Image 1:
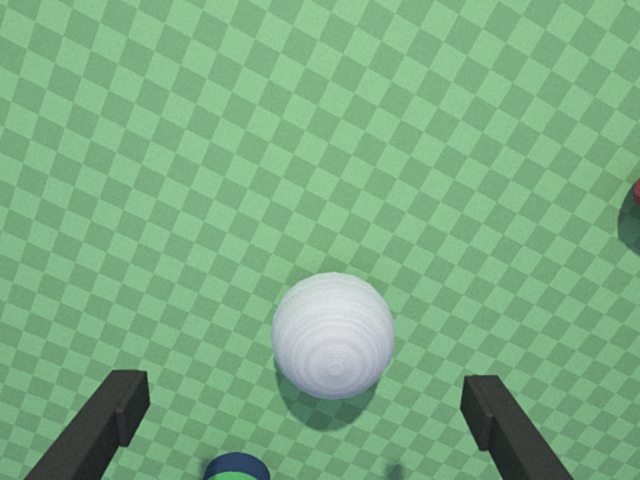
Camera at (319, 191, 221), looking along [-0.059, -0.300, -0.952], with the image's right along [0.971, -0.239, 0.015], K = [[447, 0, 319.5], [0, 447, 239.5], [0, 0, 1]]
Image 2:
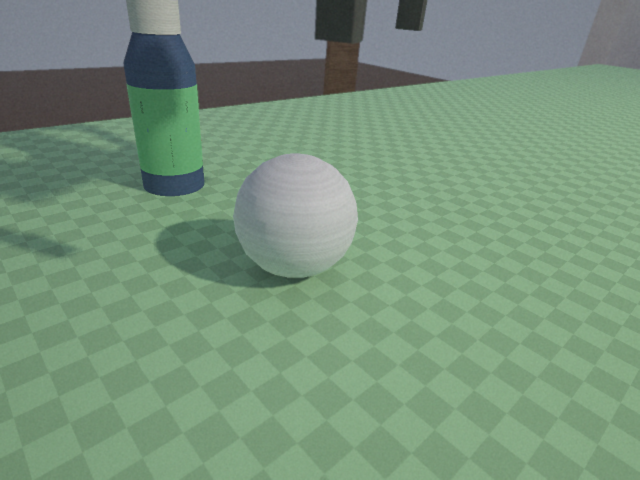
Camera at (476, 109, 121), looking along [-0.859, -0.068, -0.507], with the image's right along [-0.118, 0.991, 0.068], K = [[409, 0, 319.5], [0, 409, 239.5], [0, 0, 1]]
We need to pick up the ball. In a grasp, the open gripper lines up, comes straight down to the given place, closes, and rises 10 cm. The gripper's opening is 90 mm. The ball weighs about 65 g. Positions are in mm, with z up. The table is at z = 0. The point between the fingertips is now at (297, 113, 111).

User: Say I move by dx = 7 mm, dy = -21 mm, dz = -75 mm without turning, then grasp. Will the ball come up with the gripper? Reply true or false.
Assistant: true

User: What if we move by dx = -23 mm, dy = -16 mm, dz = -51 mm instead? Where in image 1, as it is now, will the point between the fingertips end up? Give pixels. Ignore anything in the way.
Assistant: (263, 355)

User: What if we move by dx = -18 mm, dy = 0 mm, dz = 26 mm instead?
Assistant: (230, 474)
